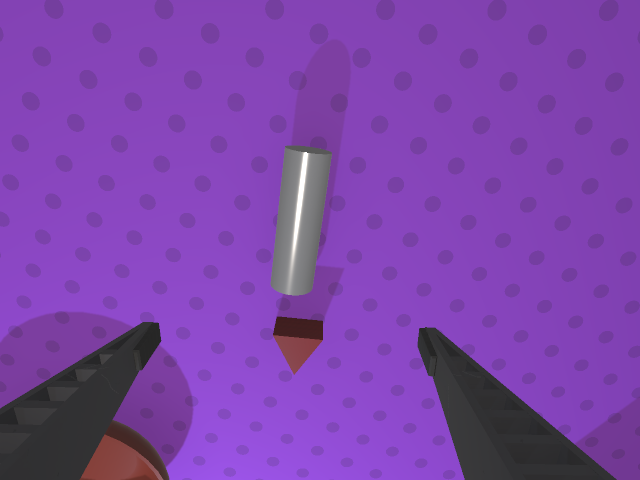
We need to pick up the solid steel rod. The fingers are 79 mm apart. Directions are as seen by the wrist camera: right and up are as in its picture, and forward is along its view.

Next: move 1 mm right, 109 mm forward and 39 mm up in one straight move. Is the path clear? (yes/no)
yes
